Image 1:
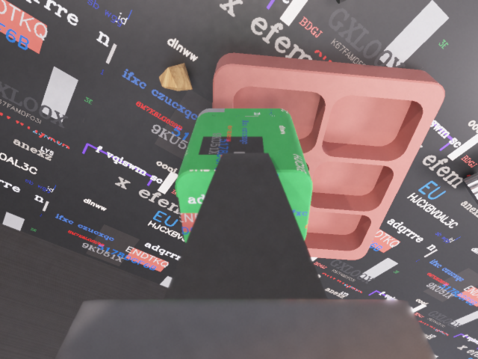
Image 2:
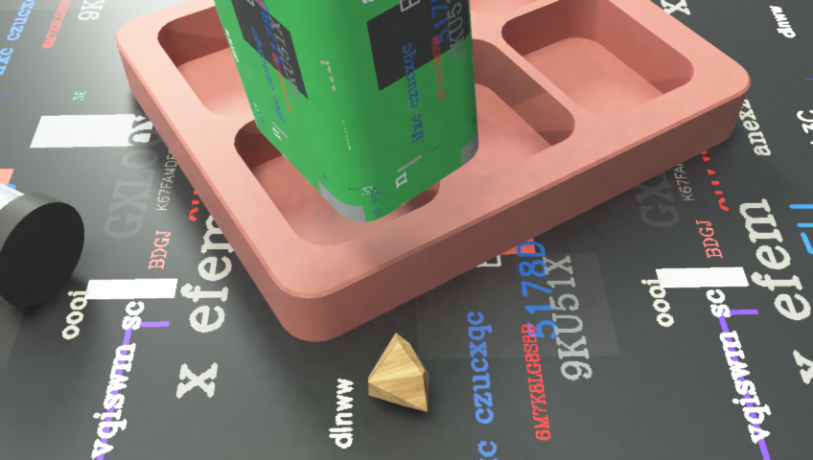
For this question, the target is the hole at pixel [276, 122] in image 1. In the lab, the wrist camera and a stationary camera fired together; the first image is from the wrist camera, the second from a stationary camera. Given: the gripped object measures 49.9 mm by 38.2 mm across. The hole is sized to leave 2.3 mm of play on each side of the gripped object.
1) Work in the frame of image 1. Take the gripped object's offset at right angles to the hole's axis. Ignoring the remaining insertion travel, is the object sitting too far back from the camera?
No.
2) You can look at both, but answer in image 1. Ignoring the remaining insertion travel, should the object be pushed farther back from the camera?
Yes.
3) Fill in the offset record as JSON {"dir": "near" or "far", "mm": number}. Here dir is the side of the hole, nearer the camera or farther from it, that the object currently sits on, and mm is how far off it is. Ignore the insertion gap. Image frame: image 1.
{"dir": "near", "mm": 3.1}
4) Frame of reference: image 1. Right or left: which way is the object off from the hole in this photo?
It's off to the left.
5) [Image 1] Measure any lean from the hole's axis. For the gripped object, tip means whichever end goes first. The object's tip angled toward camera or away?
away
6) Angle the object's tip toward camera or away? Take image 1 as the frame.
toward
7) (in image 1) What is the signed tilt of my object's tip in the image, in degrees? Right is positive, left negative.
-2°
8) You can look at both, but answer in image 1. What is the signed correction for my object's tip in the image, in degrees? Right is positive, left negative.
2°
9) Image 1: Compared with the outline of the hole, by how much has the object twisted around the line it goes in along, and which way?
Anticlockwise, 5°.
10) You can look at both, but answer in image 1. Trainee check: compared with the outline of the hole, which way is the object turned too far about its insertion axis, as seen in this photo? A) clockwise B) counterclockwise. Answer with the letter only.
B
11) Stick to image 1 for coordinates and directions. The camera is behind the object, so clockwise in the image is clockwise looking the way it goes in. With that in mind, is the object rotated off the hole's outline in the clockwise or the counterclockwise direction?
It's rotated off in the counterclockwise direction.
